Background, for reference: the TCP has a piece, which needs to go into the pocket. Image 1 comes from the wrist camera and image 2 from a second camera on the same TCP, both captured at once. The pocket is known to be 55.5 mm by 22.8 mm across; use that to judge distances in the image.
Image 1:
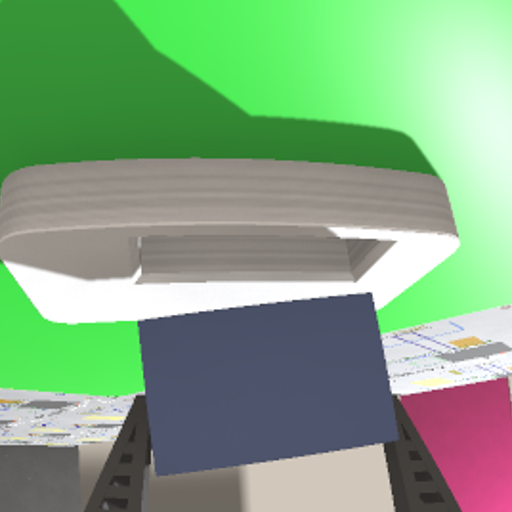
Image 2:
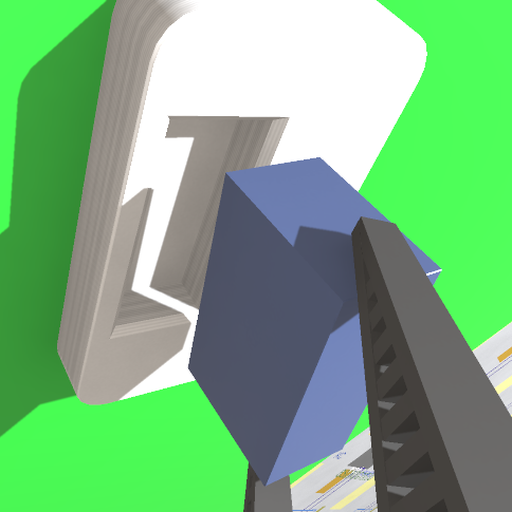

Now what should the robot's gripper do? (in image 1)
Tilt the piece's back end 4.0° left, pivoting on its leading end. Turn it 6.2° clockwise, as seen from its back end. Move the piece 2.4 mm right and 7.8 mm toward the camera. Then push it straight in.

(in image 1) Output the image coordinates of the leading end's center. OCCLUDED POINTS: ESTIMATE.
(254, 317)

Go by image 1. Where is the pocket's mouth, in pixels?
(259, 260)

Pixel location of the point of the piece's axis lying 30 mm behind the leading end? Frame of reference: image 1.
(272, 440)

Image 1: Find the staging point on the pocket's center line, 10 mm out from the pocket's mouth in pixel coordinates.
(263, 300)

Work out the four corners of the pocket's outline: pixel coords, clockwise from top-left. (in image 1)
(137, 241), (387, 243), (352, 279), (141, 281)

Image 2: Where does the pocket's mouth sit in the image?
(190, 239)

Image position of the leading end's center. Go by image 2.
(246, 272)

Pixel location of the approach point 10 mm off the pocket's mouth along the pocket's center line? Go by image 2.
(212, 271)

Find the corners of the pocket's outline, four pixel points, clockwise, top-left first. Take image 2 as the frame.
(174, 125), (278, 126), (201, 315), (118, 332)

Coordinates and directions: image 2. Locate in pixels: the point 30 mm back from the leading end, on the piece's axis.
(328, 374)

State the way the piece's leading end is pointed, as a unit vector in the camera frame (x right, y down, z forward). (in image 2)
[-0.51, -0.67, 0.53]

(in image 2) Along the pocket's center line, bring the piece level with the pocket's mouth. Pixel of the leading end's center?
(221, 237)

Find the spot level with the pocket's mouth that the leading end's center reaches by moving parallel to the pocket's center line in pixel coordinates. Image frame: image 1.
(250, 273)
